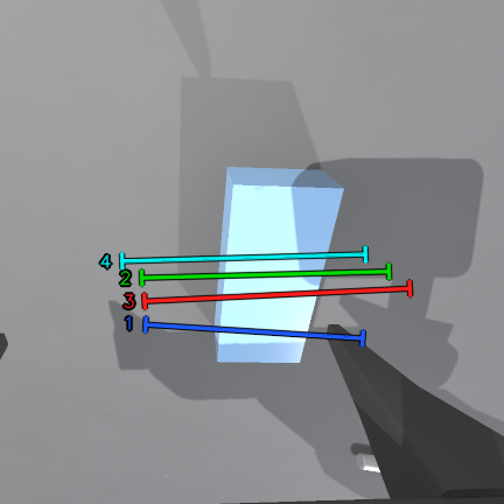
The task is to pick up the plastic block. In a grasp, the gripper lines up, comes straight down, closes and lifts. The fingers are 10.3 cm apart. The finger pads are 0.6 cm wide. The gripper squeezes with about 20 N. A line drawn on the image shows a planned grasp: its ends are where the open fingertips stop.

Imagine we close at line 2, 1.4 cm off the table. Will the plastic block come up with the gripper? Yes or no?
Yes
